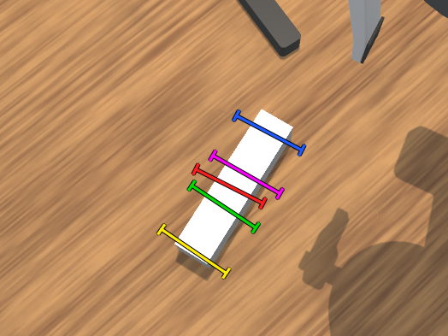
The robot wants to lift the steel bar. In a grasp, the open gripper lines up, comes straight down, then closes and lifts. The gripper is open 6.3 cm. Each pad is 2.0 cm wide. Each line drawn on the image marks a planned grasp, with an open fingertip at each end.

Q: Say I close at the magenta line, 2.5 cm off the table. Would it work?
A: Yes
